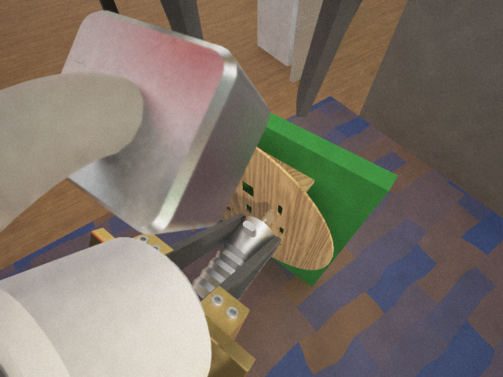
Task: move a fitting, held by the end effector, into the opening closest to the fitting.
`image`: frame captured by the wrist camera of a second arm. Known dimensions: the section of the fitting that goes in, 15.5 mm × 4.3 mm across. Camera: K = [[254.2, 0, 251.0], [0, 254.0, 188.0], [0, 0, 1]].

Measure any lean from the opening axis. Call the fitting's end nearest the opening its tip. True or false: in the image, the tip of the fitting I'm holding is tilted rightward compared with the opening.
False

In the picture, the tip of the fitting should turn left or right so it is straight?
right

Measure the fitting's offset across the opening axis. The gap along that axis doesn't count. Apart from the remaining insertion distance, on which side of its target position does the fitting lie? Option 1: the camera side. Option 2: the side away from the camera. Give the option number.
1

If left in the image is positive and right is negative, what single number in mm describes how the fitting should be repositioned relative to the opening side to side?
-2.6 mm

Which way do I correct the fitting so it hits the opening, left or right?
right
